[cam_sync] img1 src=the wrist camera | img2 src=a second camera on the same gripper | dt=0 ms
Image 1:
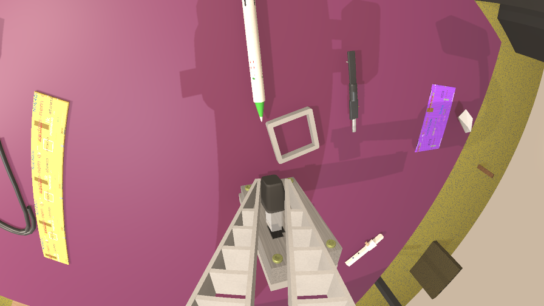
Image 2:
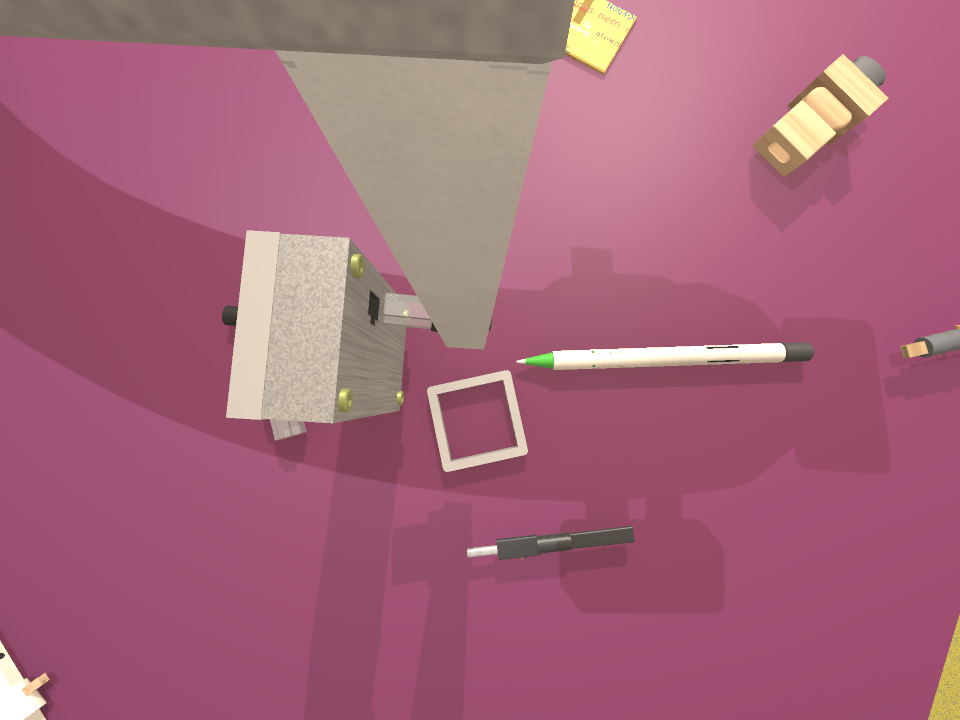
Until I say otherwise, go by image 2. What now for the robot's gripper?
Swing the gripped Ethernet plug's rear end 2.2 deg up in the image and 9.8 deg toward the camera, pivoting on its tip. Shift the gripped Ethernet plug 2 mm toward the camera. Then push it straight in.

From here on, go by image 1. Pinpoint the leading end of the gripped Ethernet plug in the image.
(273, 226)

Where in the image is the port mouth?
(275, 231)

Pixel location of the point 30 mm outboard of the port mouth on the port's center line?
(276, 195)

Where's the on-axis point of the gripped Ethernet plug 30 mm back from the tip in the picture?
(271, 184)

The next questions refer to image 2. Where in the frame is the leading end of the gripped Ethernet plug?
(385, 306)

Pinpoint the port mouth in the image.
(374, 306)

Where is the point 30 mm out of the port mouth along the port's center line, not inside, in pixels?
(470, 312)

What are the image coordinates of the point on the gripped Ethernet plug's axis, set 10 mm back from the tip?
(416, 309)

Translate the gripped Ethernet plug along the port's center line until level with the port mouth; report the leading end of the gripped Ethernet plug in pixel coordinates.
(375, 306)

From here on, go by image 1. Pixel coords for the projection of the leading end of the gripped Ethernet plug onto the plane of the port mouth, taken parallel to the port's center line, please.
(273, 229)
